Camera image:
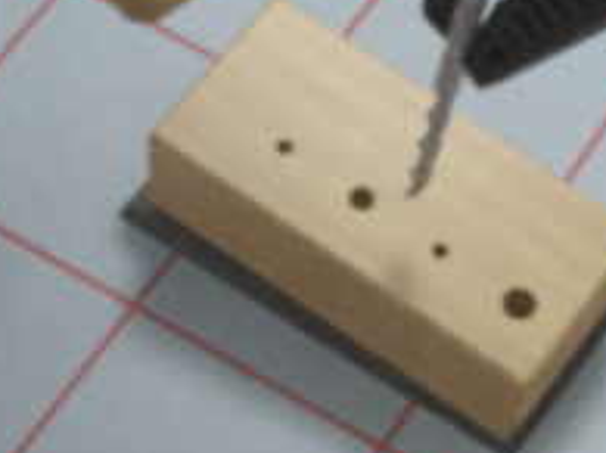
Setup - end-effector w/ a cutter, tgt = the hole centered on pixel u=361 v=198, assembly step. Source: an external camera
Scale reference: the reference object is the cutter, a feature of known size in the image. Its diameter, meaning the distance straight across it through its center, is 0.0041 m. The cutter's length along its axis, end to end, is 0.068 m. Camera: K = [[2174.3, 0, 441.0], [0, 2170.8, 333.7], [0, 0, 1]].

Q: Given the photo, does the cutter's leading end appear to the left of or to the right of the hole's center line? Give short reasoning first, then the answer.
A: Leading end at (414, 191), hole at (361, 198)
Gap along the axis ≈ 11.3 mm
Pushed straight in, it lands at (408, 222)
Its miss has a component of 50.0 px to the right
Scale that way ≈ 5.68 px/mm
Offset = 50.0 / 5.68 = 8.8 mm
Answer: right
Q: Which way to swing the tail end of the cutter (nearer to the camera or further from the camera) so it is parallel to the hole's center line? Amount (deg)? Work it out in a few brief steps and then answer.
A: If it were straight, the cutter would be seen about 29° from end-on
It's seen about 27° from end-on
Its tail end leans 29 - 27 = 2° nearer to the camera, so its leading end points further from the camera
Answer: 2° further
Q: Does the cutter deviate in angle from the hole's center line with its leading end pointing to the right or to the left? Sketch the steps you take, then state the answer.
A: Leading end at (414, 191)
50 mm back along its center line: (458, 48)
If it were straight, that would be at (446, 33)
The difference has a component of 14.3 px to the right
At about 6.65 px/mm, that's 14.3 / 6.65 = 2.2 mm
Its tail end leans asin(2.2 / 50) = 3° that way, so its leading end points to the left
Answer: left
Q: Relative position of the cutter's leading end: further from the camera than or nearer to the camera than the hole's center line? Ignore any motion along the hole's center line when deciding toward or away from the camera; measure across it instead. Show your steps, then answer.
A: Leading end at (414, 191), hole at (361, 198)
Gap along the axis ≈ 11.3 mm
Pushed straight in, it lands at (408, 222)
Its miss has a component of 14.8 px nearer to the camera
Scale that way ≈ 4.99 px/mm
Offset = 14.8 / 4.99 = 3.0 mm
Answer: nearer
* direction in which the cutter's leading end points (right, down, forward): [-0.14, 0.37, 0.92]
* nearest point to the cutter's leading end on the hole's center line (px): (366, 167)
